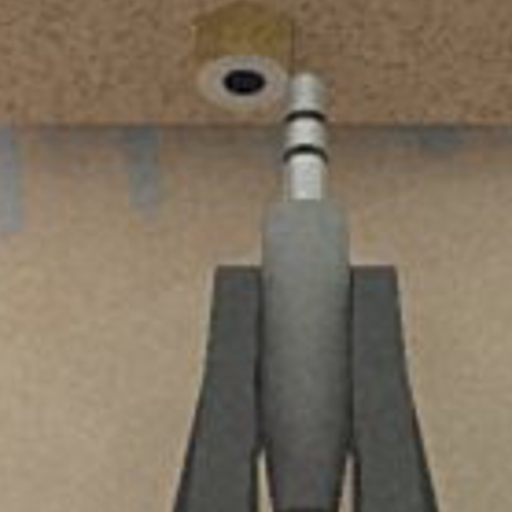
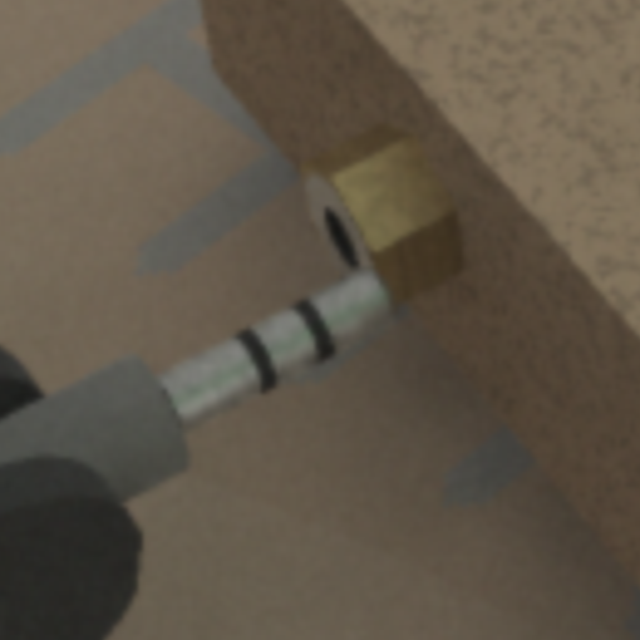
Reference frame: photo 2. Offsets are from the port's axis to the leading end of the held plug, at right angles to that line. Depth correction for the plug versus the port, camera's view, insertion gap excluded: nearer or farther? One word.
farther

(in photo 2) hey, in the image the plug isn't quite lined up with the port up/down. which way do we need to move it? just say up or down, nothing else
up

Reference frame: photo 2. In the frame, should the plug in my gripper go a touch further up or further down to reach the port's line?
up
